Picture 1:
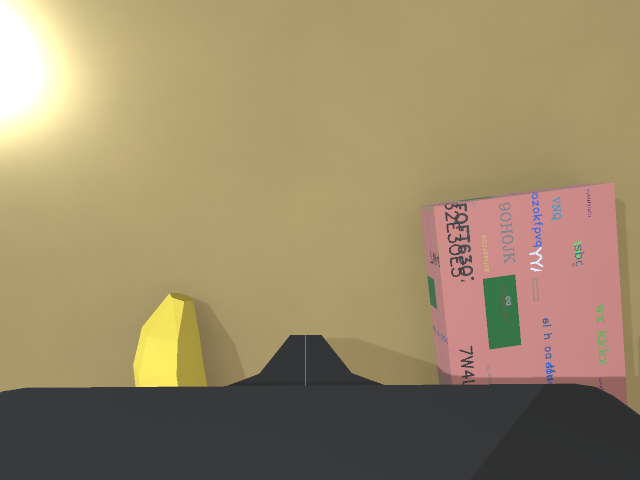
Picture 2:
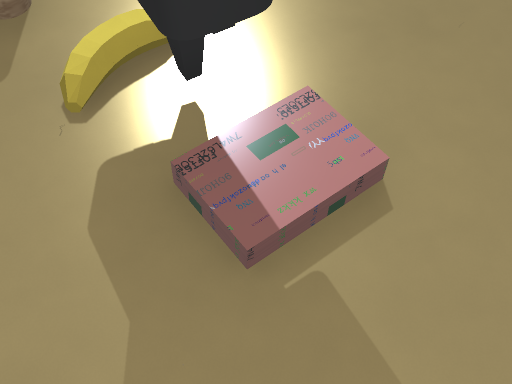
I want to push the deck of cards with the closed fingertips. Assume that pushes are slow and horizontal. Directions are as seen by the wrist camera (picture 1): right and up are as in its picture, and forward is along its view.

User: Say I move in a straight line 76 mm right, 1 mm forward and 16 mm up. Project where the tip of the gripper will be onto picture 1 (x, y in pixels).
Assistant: (510, 302)

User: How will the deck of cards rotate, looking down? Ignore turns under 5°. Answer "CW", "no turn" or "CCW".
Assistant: CW

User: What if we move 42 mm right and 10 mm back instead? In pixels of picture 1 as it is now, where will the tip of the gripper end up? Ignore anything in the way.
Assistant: (428, 353)

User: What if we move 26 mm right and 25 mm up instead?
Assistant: (376, 277)

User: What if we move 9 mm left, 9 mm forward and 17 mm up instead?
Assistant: (283, 297)

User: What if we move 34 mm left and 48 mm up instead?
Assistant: (212, 214)
